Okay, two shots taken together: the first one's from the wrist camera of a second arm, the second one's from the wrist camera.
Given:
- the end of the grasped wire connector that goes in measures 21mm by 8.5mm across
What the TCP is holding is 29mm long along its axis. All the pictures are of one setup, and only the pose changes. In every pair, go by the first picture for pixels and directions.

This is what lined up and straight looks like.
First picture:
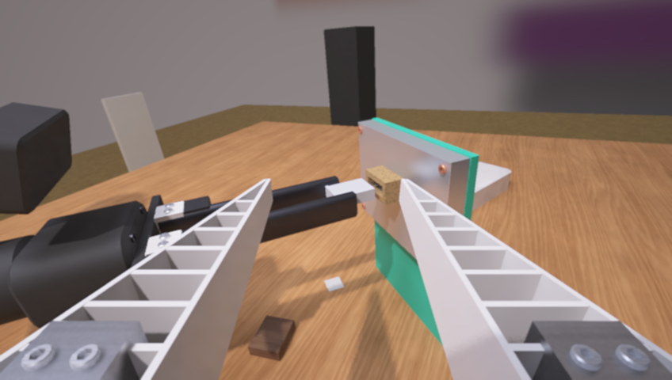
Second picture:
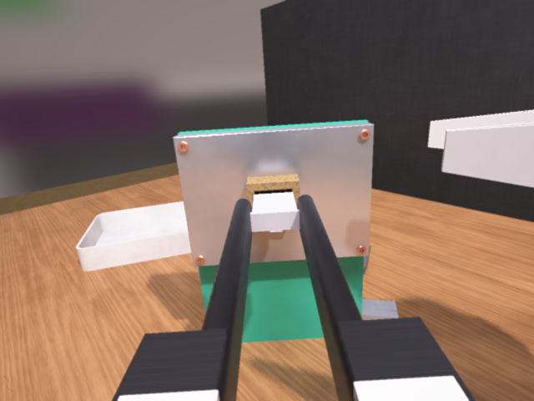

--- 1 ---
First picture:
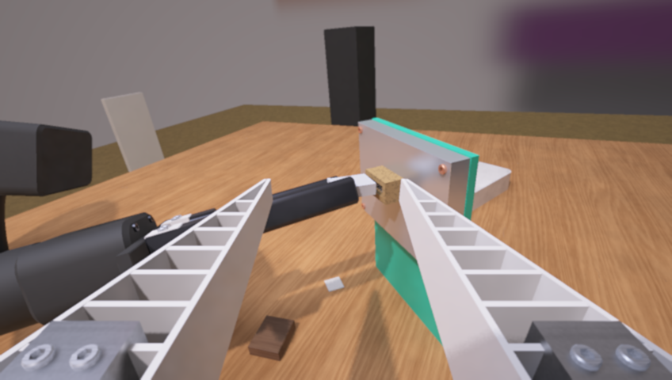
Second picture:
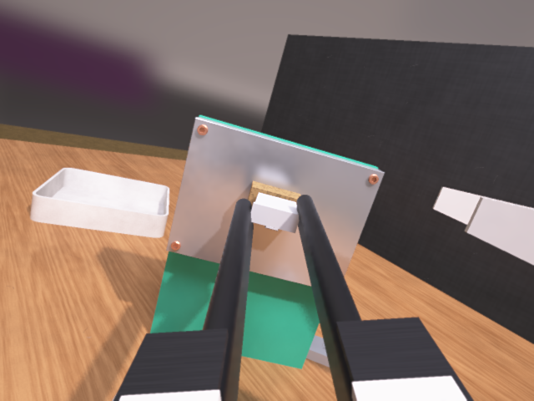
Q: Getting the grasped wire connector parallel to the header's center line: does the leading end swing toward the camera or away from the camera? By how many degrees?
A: Away, 2 degrees
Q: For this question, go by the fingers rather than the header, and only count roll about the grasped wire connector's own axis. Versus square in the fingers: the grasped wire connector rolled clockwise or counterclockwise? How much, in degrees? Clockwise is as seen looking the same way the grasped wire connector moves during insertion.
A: Clockwise, 18 degrees

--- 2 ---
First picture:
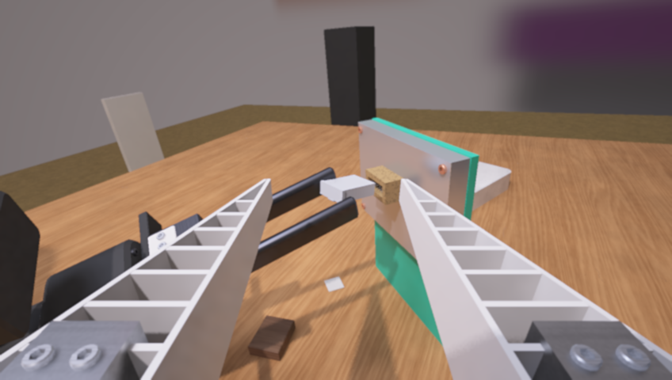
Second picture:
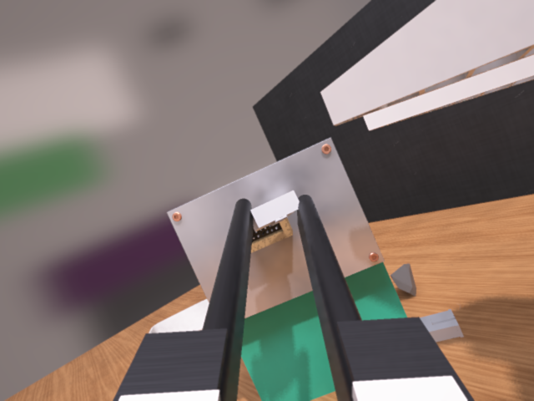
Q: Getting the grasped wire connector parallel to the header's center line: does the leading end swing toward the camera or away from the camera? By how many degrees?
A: Toward, 19 degrees
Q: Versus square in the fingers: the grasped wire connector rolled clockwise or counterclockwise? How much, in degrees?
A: Counterclockwise, 22 degrees
